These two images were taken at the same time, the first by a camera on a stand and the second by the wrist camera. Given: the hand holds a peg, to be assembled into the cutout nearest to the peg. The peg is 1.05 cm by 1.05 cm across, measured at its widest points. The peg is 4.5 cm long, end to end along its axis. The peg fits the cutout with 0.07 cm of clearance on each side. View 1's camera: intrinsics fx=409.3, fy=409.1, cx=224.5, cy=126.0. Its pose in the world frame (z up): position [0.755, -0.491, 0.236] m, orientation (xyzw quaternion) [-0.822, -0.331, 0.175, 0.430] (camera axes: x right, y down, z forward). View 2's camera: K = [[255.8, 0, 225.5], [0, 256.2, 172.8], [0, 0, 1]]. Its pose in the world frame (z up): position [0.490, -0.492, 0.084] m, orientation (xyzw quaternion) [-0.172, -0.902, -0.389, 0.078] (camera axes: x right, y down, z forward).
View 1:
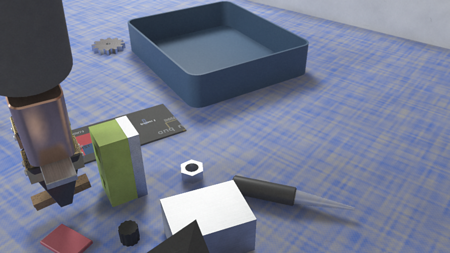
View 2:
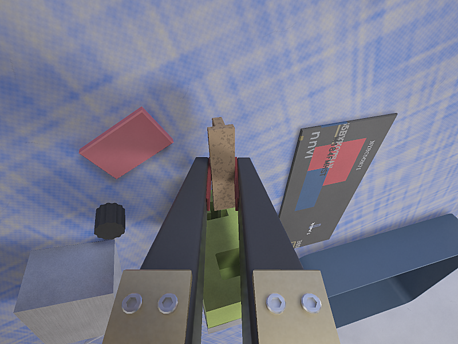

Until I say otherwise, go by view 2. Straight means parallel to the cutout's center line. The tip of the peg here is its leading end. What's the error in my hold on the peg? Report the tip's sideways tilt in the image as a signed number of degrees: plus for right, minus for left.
2°
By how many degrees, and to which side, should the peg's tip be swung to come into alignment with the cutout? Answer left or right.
2 degrees, left
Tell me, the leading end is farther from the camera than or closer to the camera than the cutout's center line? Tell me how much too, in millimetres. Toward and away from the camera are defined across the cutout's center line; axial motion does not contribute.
4 mm closer
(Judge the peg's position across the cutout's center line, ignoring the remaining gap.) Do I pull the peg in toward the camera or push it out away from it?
Push it out away from the camera, 4 mm.
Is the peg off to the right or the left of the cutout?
It's off to the right.
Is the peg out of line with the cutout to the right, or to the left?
right
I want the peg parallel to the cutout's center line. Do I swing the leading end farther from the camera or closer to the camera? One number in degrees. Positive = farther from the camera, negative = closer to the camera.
6
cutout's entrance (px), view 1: (104, 182)
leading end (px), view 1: (89, 181)
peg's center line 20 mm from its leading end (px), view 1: (65, 191)
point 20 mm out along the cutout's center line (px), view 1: (80, 191)
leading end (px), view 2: (222, 202)
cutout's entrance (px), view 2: (215, 209)
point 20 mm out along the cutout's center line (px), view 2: (214, 184)
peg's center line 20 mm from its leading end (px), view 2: (221, 171)
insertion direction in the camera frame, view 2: [-0.01, 0.71, 0.70]
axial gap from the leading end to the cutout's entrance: 11 mm
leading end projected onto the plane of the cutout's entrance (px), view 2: (222, 215)
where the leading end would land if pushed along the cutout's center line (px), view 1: (102, 176)
